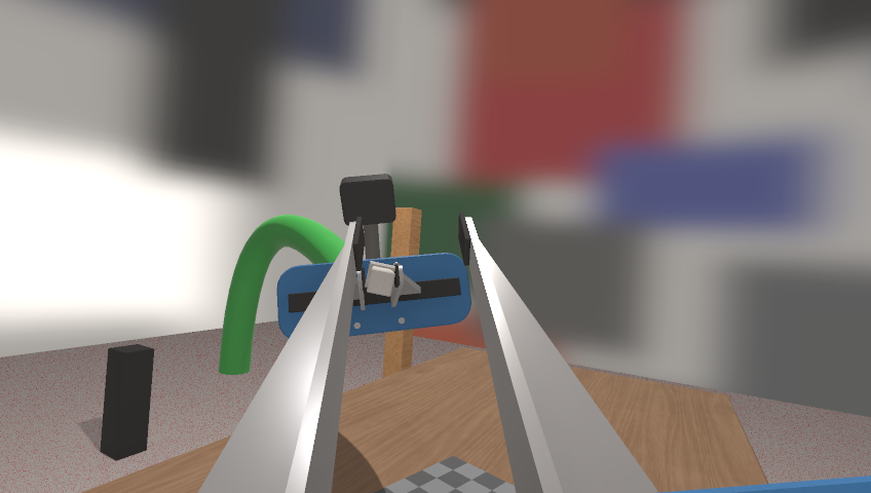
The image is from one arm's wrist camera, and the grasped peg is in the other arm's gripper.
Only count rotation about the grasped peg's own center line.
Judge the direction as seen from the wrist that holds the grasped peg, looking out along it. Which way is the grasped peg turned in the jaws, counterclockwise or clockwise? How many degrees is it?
17 deg counterclockwise
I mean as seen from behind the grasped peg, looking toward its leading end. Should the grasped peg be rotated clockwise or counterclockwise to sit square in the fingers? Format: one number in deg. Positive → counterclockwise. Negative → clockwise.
-17
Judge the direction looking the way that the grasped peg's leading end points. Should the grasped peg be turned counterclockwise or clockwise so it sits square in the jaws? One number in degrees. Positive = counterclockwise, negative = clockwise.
-17
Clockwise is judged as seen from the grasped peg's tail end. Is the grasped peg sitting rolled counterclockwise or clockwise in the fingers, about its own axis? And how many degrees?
17 deg counterclockwise
